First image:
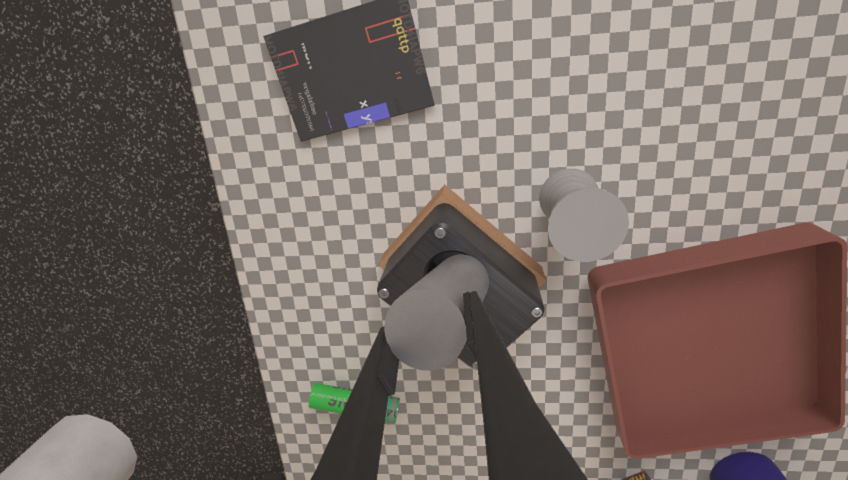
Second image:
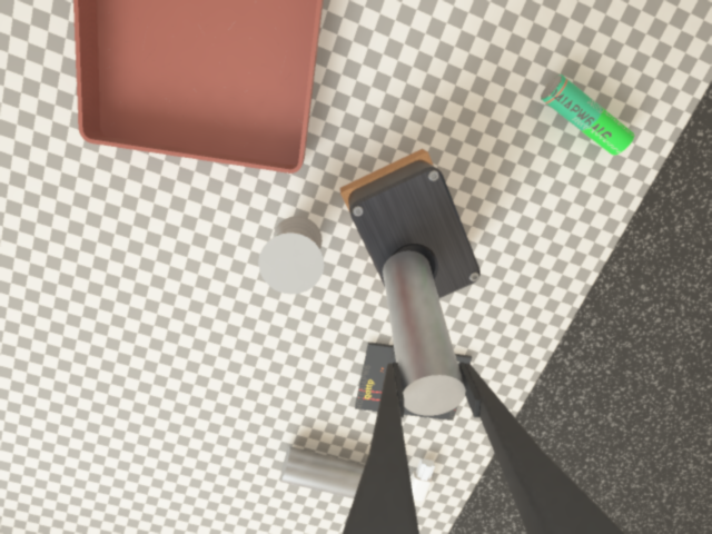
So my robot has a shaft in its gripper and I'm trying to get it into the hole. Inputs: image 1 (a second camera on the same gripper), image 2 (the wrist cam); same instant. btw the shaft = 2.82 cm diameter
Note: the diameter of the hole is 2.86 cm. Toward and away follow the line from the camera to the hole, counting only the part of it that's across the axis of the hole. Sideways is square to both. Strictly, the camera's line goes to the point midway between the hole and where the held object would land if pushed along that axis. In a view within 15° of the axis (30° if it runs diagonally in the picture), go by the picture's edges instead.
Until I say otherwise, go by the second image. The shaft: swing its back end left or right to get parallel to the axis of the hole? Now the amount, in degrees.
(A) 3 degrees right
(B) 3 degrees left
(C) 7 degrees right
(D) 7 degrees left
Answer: C
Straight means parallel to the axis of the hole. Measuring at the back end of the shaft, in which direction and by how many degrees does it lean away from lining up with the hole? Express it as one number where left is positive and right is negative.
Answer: +7°
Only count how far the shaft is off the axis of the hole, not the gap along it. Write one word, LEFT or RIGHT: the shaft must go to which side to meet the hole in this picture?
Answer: RIGHT
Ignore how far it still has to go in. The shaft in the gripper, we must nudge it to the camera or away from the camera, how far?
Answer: Away from the camera, 3.2 mm.
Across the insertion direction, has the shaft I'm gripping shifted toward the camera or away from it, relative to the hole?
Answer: It has shifted toward the camera.
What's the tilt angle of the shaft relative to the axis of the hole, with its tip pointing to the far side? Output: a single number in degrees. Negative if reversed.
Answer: -16
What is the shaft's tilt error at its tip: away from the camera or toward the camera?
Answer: The tip is off by 16° toward the camera.
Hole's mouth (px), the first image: (452, 277)
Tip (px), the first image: (461, 281)
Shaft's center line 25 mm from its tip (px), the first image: (454, 290)
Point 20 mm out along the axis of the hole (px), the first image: (450, 295)
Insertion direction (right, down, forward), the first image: [0.09, -0.37, 0.93]
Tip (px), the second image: (406, 270)
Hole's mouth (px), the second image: (412, 268)
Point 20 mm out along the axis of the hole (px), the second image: (418, 280)
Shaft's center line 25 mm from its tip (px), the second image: (412, 297)
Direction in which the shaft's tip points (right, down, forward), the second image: [-0.04, -0.60, 0.80]
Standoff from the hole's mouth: 6.6 mm
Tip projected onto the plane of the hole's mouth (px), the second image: (404, 266)
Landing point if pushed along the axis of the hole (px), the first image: (462, 275)
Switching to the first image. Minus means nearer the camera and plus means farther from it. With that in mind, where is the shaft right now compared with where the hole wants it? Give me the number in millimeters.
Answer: -1.4 mm
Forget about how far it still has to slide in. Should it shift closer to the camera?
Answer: No
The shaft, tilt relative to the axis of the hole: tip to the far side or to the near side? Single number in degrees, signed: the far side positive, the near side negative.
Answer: 15
